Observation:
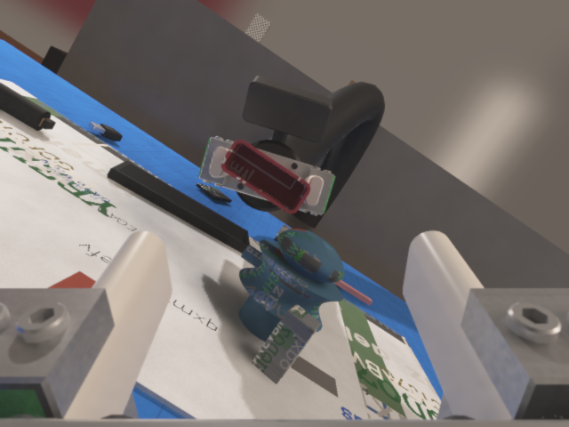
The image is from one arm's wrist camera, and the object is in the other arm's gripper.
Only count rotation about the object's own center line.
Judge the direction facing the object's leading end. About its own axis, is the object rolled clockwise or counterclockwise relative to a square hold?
Clockwise
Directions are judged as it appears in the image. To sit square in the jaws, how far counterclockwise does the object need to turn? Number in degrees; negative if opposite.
16.4
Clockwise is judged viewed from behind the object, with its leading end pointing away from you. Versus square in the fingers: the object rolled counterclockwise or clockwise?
Counterclockwise
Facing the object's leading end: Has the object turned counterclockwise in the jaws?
No
